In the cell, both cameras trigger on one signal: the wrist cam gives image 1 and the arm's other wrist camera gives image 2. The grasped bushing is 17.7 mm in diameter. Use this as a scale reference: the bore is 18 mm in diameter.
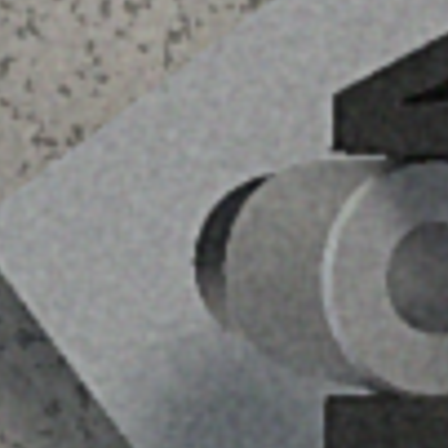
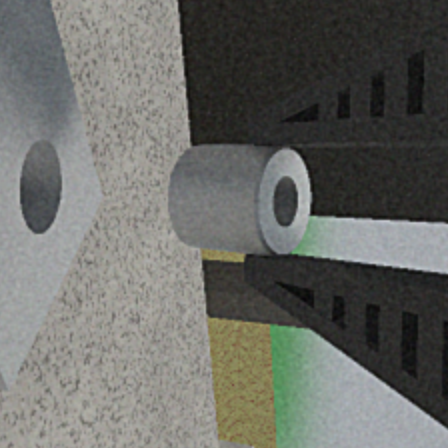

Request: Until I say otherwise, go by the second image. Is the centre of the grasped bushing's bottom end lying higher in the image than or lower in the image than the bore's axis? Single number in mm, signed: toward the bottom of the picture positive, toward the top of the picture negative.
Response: +0.5

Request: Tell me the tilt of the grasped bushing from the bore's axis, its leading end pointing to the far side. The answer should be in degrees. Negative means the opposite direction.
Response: +20

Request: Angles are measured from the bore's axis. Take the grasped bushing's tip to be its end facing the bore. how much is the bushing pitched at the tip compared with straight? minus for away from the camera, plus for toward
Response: -20°

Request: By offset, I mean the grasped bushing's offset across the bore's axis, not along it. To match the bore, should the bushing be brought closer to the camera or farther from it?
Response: Closer

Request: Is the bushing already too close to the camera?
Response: No
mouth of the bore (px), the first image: (285, 263)
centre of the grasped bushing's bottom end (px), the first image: (325, 268)
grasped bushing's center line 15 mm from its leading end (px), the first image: (426, 277)
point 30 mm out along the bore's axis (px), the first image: (334, 274)
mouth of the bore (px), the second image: (41, 186)
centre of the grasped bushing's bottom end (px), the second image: (198, 196)
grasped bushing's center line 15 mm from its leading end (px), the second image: (277, 201)
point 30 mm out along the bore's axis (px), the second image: (198, 193)
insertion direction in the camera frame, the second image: [-0.90, -0.02, 0.43]
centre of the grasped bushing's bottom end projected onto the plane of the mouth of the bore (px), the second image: (43, 189)
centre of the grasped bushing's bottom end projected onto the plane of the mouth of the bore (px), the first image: (278, 258)
